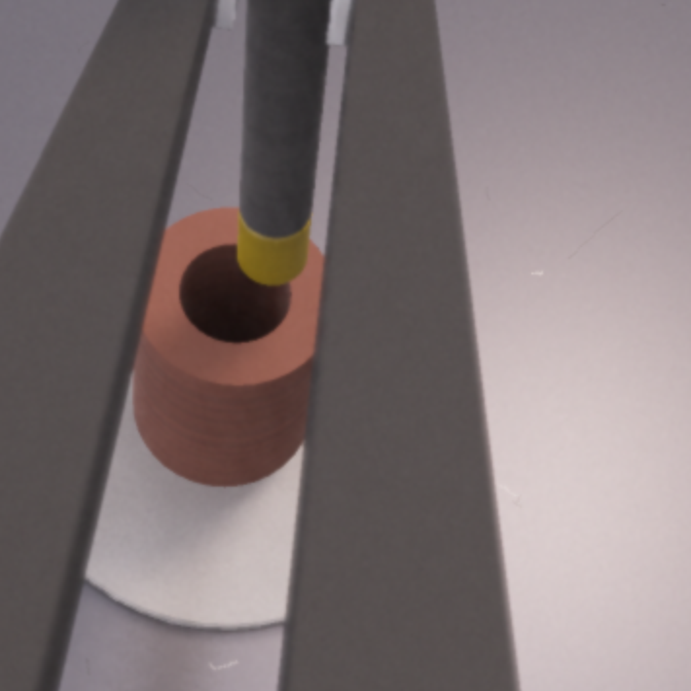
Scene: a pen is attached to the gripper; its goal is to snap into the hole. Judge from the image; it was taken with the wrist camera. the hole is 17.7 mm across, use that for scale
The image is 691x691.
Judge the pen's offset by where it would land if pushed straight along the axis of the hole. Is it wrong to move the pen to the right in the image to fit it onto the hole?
Yes
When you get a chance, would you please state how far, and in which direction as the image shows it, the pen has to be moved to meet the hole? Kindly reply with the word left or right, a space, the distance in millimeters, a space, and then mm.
left 5.0 mm
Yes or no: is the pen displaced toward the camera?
No
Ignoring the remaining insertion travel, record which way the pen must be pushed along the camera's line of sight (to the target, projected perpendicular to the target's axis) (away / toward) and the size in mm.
Toward, 1.4 mm
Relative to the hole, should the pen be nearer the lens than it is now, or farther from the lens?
Nearer
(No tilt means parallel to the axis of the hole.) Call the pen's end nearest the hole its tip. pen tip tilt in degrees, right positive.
2
